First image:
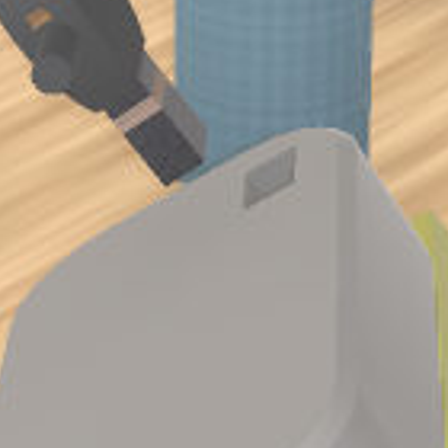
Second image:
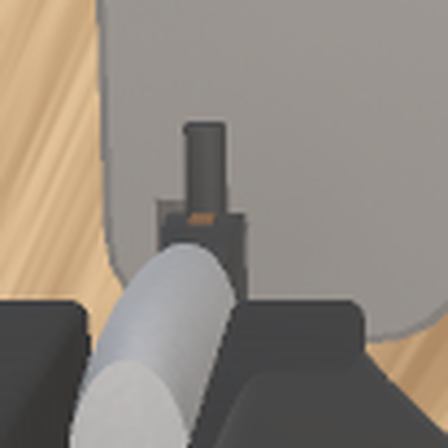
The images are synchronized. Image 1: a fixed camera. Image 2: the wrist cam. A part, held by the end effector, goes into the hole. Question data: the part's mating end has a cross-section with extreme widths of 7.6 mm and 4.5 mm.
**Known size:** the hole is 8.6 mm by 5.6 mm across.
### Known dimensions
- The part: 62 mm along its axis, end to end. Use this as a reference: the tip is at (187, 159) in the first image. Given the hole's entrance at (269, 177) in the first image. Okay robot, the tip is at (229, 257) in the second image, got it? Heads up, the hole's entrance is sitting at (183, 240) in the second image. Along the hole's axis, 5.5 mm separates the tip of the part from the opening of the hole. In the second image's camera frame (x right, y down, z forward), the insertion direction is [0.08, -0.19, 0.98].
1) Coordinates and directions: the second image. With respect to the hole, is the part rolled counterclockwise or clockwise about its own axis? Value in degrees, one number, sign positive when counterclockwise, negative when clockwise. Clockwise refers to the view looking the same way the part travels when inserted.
0
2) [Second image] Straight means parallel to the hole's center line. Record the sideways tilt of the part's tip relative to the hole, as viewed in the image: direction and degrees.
Left, 4°
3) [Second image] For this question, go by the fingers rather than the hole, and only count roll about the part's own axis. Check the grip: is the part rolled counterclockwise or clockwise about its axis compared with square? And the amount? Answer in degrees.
0°
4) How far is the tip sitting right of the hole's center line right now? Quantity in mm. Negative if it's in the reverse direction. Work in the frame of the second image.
+5.8
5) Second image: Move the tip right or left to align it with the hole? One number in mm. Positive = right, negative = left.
-5.8
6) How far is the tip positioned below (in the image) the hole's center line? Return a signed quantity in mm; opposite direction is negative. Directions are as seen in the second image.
+0.5
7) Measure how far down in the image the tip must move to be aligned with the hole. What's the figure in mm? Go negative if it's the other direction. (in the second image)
-0.5
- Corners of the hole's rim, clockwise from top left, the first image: (245, 172), (295, 145), (294, 182), (243, 210)
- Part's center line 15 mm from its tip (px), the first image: (91, 38)
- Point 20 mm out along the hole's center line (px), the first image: (155, 8)
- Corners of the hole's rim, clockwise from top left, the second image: (155, 198), (209, 199), (210, 281), (157, 280)
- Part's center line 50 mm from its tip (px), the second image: (157, 423)
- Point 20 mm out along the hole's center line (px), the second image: (139, 287)
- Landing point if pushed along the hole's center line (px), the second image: (238, 245)
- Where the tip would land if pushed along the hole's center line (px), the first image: (218, 204)
